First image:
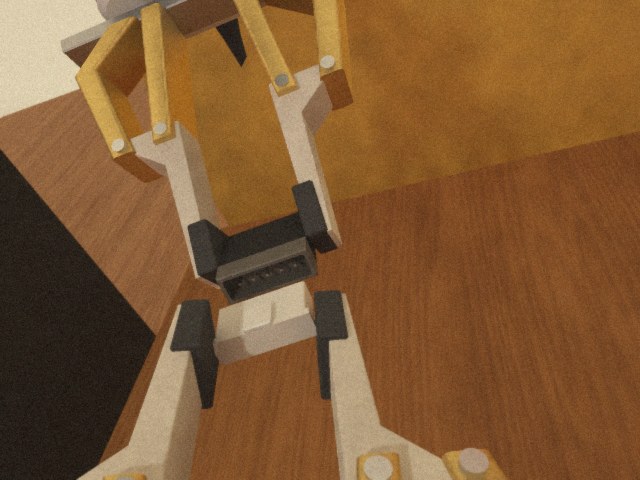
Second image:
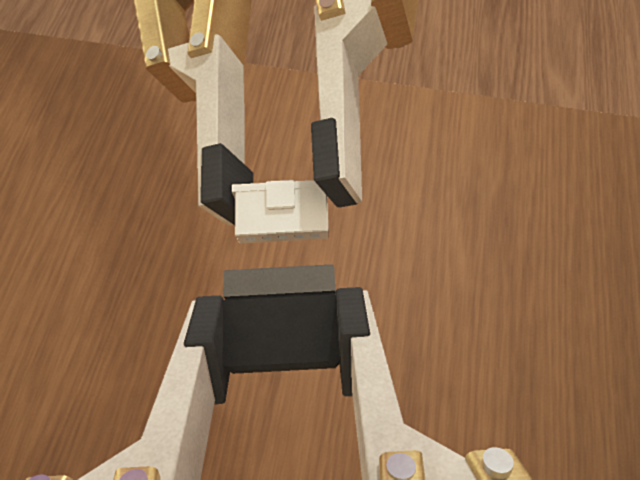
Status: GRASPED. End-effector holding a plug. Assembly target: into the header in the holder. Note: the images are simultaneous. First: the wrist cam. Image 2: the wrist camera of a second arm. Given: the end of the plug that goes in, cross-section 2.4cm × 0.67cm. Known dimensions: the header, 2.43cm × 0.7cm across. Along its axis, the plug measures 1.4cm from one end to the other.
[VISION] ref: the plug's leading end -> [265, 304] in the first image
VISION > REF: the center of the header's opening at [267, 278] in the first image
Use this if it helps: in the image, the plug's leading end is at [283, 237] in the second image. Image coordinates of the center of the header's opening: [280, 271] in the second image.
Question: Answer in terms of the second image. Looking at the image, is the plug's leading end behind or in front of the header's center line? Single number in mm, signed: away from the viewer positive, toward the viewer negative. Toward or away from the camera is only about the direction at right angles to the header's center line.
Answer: 1.4
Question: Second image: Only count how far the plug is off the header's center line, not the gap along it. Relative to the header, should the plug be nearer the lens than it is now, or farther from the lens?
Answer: Nearer
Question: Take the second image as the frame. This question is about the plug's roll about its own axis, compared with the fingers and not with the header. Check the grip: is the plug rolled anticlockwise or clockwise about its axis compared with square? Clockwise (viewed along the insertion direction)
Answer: anticlockwise
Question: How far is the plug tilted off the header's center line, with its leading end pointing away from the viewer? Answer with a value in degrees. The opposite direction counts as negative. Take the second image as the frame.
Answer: 0
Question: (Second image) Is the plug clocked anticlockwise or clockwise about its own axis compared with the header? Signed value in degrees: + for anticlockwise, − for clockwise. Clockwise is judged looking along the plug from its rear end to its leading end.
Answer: 0
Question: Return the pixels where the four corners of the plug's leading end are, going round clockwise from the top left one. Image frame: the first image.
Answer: [218, 308], [303, 280], [312, 299], [229, 327]
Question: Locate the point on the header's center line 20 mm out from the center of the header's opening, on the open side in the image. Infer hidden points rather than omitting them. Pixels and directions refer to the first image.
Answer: [265, 324]
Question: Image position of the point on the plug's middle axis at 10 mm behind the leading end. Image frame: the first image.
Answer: [264, 328]
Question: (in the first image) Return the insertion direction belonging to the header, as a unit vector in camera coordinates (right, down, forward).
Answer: [-0.07, -0.50, 0.86]
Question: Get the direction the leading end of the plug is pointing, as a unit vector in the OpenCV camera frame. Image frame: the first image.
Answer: [-0.07, -0.50, 0.86]
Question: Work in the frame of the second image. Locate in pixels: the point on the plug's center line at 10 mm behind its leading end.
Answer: [281, 201]
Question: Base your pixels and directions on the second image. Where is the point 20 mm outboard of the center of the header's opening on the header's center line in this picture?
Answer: [278, 198]
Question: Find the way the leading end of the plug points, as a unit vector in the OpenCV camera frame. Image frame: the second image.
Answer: [0.05, 0.94, -0.32]
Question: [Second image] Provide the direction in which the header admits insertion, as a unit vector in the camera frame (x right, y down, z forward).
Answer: [0.05, 0.95, -0.32]
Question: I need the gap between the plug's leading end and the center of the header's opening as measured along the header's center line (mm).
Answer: 9.7
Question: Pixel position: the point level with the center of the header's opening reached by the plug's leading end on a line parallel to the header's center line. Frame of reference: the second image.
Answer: [284, 273]
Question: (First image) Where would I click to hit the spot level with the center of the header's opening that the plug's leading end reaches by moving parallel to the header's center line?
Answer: [266, 283]
